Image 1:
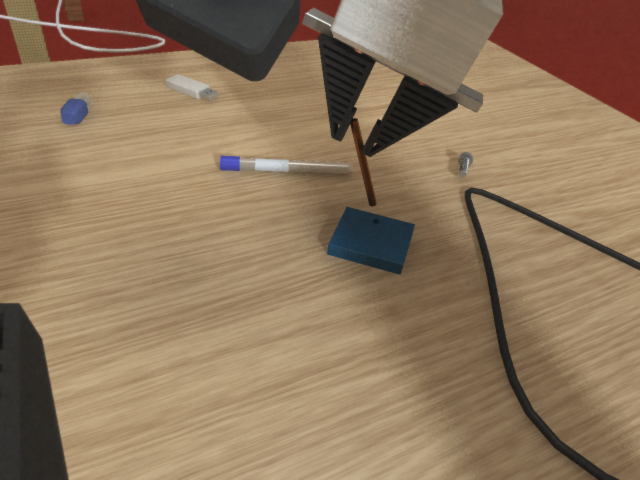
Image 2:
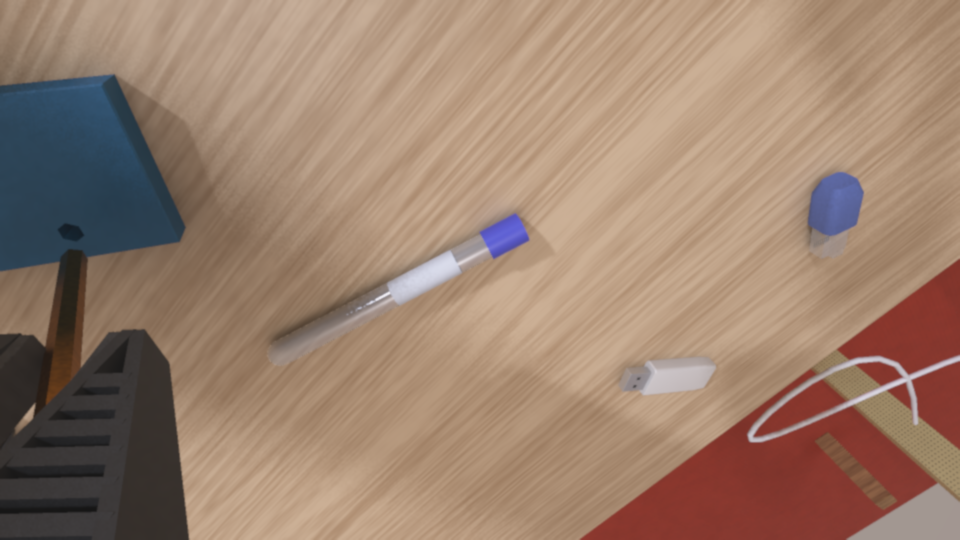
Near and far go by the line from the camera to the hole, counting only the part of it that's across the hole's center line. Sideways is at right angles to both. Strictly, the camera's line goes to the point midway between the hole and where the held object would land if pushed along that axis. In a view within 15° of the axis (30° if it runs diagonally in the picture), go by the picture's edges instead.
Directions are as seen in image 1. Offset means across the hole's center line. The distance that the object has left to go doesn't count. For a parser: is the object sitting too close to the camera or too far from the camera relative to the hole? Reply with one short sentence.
It is too far from the camera.
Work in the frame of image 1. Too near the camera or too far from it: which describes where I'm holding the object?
Too far from it.
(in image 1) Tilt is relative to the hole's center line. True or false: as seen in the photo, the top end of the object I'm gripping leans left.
True
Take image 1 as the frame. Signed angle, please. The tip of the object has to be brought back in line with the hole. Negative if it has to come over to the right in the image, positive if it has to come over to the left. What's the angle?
19°
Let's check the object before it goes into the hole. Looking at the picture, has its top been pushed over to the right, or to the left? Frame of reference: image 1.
Left
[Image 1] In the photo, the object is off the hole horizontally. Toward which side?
The left side
